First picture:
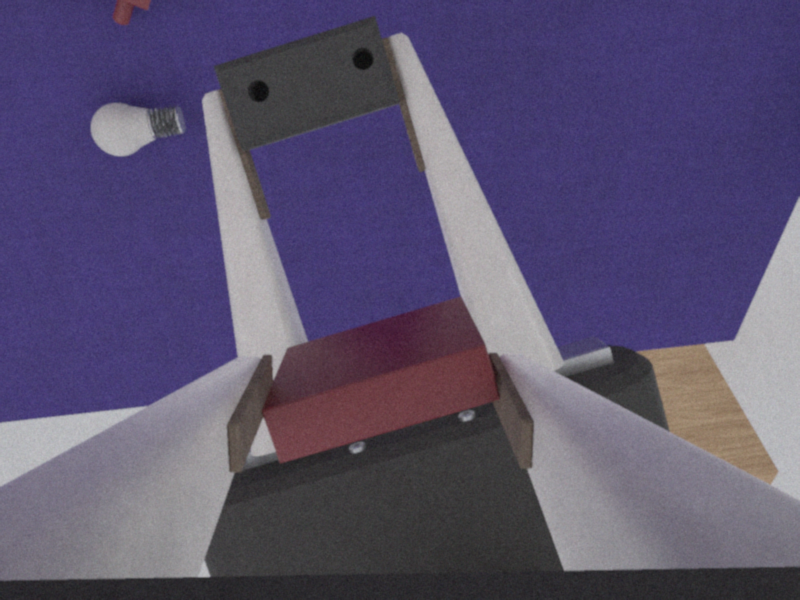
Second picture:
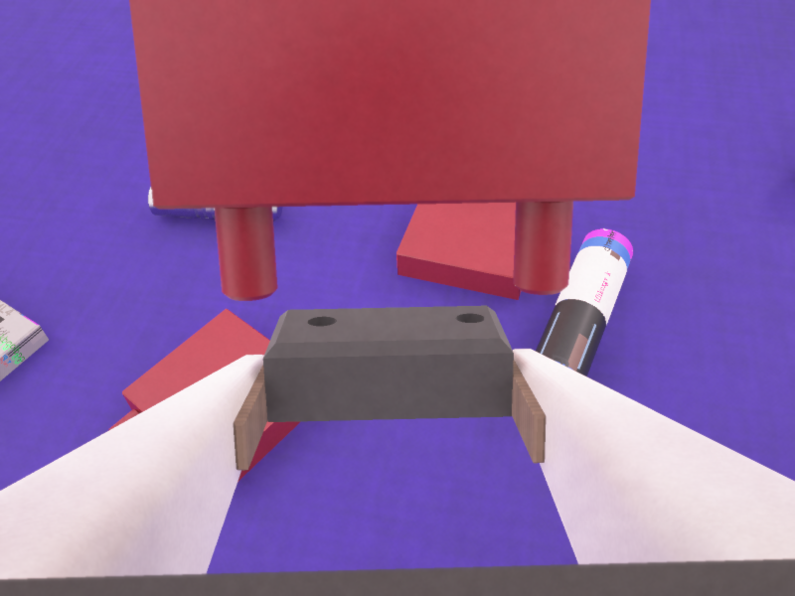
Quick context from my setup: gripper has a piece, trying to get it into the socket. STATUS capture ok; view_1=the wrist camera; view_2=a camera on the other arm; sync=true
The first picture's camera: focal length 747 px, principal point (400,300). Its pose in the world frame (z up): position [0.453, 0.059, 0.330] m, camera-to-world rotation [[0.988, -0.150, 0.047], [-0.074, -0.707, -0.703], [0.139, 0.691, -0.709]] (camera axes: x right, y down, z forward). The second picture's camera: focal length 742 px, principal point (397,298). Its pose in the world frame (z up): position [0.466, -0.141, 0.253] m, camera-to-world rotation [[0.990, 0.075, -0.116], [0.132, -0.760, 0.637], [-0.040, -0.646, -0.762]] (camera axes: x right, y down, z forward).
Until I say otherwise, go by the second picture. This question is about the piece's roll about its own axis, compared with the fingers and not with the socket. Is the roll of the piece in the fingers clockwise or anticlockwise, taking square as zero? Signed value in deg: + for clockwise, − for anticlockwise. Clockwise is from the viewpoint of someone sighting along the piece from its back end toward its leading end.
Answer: -16
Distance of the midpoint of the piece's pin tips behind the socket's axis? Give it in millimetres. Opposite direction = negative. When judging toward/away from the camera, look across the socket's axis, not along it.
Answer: -72
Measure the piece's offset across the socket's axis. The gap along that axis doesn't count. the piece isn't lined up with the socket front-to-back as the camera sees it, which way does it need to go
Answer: back, away from the camera
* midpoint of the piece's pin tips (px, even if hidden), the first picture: (380,332)
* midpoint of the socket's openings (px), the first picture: (310,75)
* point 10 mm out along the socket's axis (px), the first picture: (307,72)
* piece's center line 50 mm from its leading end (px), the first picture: (381,396)
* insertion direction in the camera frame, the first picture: [-0.03, -0.22, 0.98]
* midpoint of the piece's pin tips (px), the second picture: (395,291)
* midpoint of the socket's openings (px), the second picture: (396,319)
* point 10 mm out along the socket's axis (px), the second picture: (395,274)
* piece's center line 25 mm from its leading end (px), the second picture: (391,48)
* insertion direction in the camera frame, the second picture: [0.02, 0.95, 0.30]
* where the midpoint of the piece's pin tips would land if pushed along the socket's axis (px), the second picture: (399,517)
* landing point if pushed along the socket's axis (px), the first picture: (380,308)
